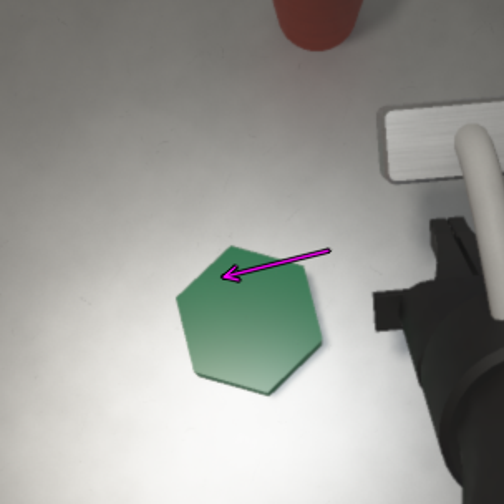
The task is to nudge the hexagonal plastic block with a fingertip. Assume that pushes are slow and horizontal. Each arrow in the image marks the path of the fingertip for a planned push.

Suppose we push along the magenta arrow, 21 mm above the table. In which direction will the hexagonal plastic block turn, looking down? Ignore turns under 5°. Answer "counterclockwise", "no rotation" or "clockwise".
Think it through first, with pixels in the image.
The push goes from [328, 250] to [224, 276].
In the image, it goes mostly left.
The center of mass is at [250, 322].
The push's line passes above the center of mass.
Pushing left, above the center of mass, turns it counterclockwise.
Answer: counterclockwise
